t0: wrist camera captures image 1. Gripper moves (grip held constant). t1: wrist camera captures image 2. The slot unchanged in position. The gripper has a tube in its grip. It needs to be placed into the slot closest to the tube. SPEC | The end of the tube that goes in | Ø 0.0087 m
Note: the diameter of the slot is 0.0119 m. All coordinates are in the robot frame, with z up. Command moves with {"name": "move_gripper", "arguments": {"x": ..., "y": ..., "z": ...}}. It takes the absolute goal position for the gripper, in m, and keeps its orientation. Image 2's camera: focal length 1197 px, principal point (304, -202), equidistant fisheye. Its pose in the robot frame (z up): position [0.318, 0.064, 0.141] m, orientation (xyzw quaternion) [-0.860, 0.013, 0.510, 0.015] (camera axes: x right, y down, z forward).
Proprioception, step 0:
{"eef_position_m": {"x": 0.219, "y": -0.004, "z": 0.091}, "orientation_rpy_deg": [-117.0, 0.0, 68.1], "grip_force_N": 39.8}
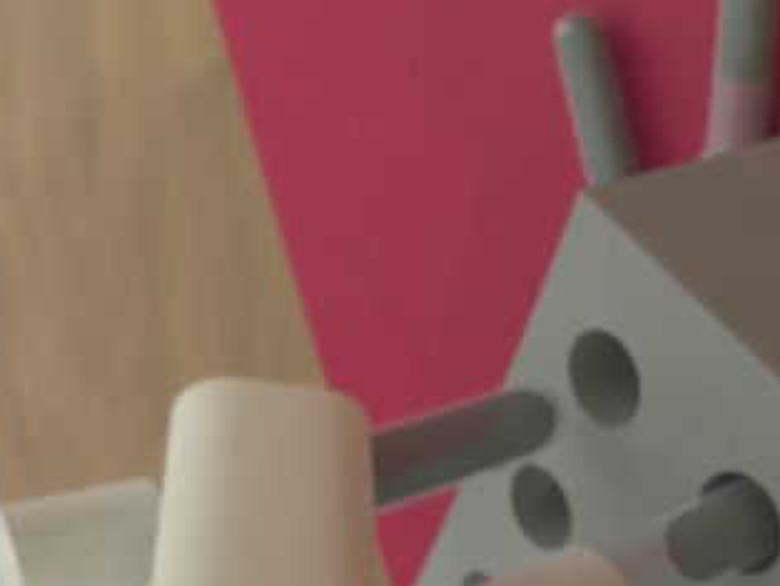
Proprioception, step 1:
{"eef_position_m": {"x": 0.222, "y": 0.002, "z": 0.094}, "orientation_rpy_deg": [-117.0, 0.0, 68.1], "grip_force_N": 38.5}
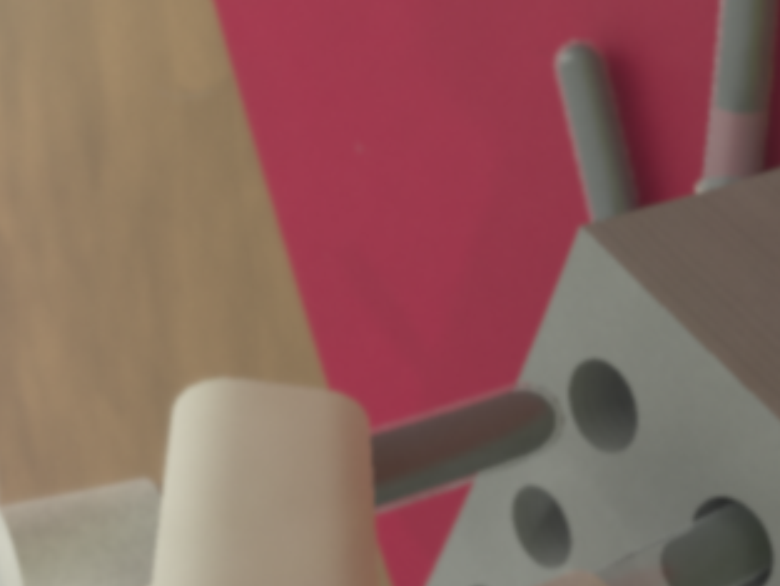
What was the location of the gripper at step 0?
{"x": 0.219, "y": -0.004, "z": 0.091}
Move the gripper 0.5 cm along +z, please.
{"name": "move_gripper", "arguments": {"x": 0.222, "y": 0.002, "z": 0.099}}
